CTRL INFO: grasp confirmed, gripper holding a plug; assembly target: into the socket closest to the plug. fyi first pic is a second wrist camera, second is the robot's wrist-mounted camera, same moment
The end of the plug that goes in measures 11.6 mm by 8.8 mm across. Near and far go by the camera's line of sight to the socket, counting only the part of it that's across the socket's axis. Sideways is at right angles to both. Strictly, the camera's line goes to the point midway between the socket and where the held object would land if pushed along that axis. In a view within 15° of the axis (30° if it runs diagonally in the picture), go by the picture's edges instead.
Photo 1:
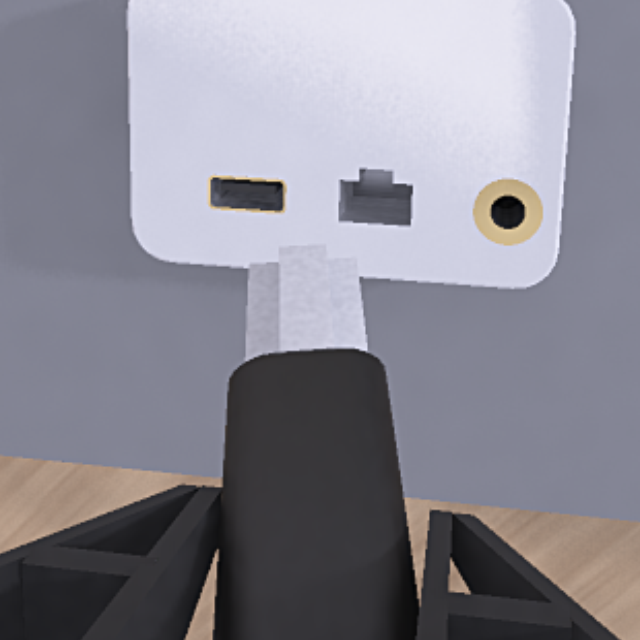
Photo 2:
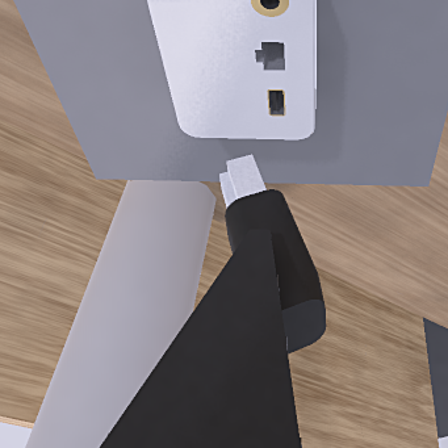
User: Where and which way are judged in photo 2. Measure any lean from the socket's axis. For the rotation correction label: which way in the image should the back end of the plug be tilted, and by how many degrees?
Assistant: Left, 19°
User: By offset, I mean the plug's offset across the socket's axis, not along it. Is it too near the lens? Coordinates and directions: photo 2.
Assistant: No
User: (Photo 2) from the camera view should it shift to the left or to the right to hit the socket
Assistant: to the right
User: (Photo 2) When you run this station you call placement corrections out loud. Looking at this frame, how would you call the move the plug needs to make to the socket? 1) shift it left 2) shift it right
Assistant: 2
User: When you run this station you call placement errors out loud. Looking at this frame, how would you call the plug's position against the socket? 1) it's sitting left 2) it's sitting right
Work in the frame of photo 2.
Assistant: 1
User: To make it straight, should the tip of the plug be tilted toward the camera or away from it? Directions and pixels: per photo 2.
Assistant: The tip should be tilted 19° toward the camera.
